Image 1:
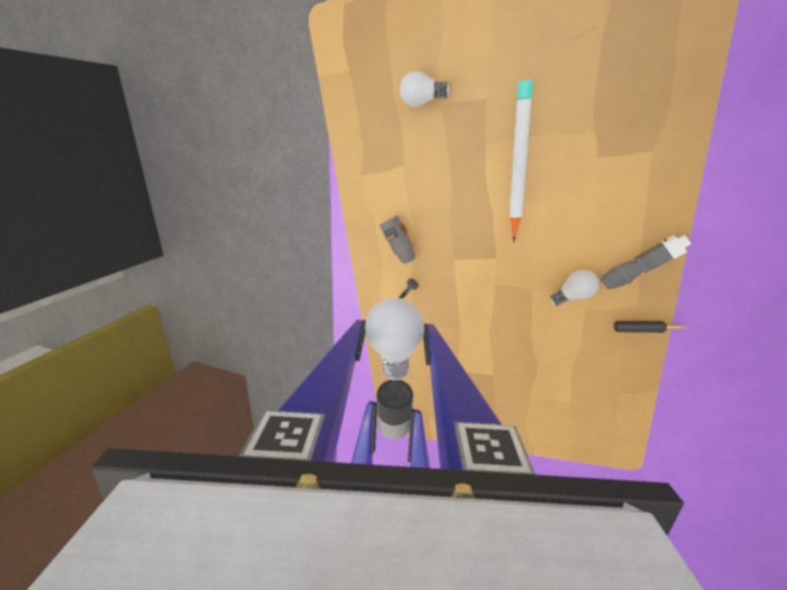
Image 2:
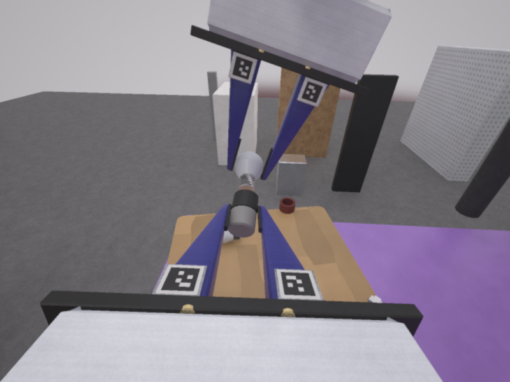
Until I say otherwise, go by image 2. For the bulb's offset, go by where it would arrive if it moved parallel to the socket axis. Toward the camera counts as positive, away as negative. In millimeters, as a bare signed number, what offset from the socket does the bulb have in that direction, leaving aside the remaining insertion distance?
-6
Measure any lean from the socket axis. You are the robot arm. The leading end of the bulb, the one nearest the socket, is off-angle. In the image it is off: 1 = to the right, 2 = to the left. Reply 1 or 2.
1
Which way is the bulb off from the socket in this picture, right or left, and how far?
Left, 1 mm
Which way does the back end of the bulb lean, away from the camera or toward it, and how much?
Away from the camera, 2 degrees.
